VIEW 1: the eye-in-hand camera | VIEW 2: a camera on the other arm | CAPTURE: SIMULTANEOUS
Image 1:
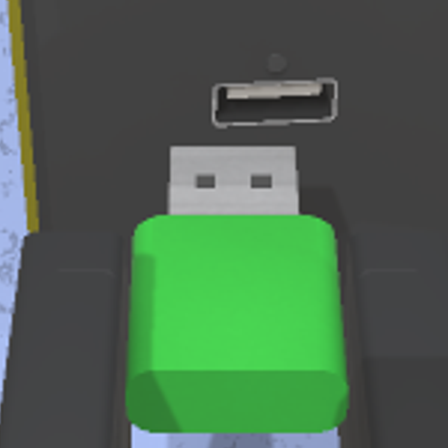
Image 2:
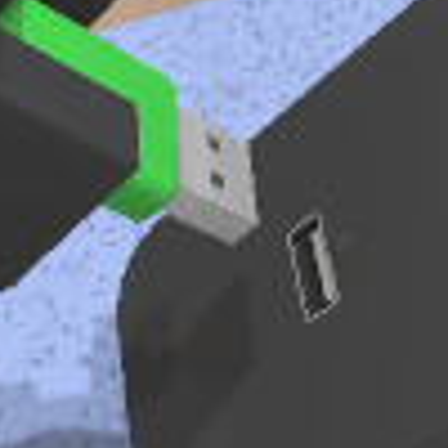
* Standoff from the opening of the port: 10.9 mm

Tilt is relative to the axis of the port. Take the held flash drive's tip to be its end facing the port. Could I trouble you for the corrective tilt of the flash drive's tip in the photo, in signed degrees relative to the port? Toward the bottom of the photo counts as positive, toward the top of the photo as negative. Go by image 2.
-3°

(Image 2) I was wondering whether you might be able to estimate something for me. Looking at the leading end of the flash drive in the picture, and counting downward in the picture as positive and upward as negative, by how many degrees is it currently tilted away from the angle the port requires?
+3°
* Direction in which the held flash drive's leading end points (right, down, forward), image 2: [0.64, 0.40, 0.65]
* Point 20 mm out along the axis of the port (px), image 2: [177, 211]
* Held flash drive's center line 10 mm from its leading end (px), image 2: [171, 157]
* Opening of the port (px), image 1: [274, 102]
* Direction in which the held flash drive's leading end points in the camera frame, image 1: [0.00, -0.62, 0.78]
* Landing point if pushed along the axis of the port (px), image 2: [310, 224]

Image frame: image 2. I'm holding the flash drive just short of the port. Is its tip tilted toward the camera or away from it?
Toward the camera.

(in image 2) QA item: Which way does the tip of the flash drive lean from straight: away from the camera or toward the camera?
The tip leans 3° toward the camera.
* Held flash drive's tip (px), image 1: [232, 162]

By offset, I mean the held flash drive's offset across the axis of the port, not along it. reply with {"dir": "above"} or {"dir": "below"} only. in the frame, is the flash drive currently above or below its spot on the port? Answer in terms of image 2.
{"dir": "above"}
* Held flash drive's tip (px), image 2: [241, 194]
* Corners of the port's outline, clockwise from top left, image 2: [289, 235], [316, 214], [337, 300], [308, 321]
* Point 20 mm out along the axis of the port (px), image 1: [298, 229]
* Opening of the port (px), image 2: [312, 266]
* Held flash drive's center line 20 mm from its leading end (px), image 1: [235, 303]
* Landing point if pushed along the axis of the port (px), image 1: [222, 96]

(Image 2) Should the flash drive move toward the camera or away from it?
toward

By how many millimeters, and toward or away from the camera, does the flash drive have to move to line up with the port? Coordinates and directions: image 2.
3.3 mm toward the camera.

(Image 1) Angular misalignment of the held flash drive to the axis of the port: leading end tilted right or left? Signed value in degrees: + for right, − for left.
5

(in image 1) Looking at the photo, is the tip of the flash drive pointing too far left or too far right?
It's pointing too far right.
